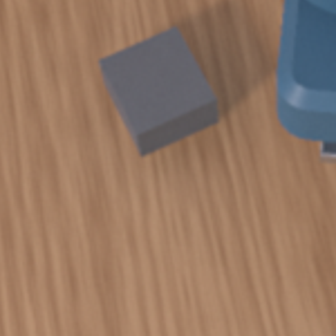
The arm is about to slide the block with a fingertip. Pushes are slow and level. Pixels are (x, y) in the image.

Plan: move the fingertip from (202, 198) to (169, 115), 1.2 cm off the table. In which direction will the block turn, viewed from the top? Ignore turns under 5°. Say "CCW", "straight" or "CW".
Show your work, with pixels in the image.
In the image, it goes mostly up.
The center of mass is at (159, 91).
The push's line passes through the center of mass.
Pushing up, through the center of mass, slides it with almost no turn.
Answer: straight
